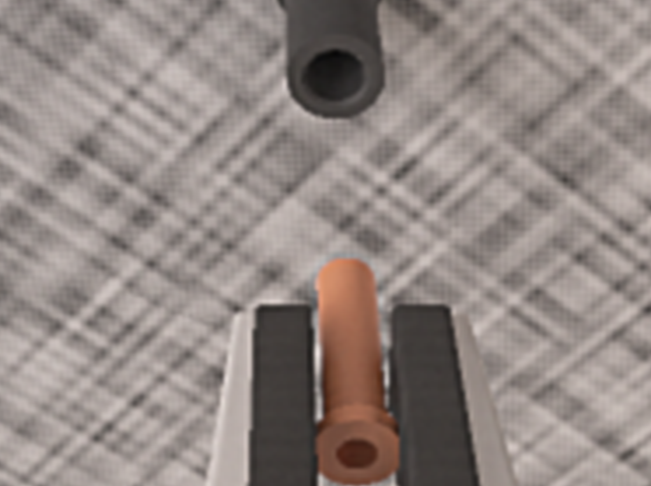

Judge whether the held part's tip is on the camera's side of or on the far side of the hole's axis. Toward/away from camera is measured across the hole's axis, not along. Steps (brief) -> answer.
Tip at (346, 280), hole at (335, 77)
Gap along the axis ≈ 31.8 mm
Pushed straight in, it lands at (337, 128)
Its miss has a component of 51.0 px away from the camera
Scale that way ≈ 6.2 px/mm
Offset = 51.0 / 6.2 = 8.2 mm
=> far side
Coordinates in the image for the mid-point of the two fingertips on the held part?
(351, 348)
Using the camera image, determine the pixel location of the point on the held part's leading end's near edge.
(345, 257)
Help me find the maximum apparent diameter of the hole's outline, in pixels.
61 px
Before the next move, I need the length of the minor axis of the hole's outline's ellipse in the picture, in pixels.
52 px
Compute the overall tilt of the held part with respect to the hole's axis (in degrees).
0°
